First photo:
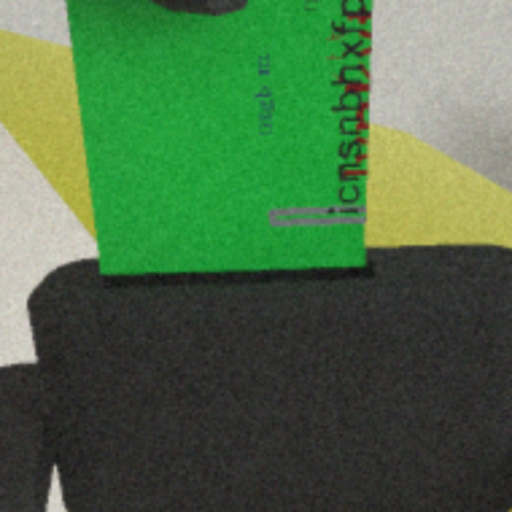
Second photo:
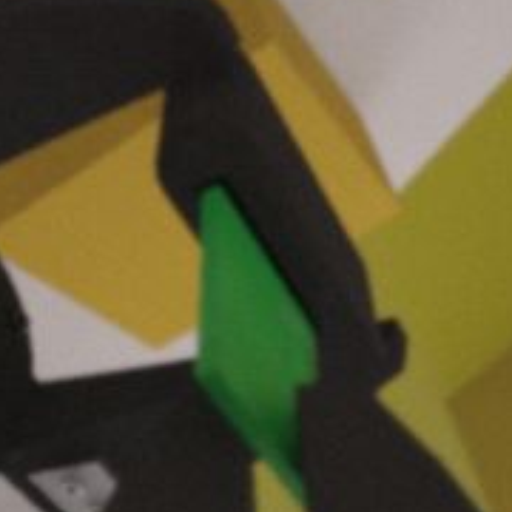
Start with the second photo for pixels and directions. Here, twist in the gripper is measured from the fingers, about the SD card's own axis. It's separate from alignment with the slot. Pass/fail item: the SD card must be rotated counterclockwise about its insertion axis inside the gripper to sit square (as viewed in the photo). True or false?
False
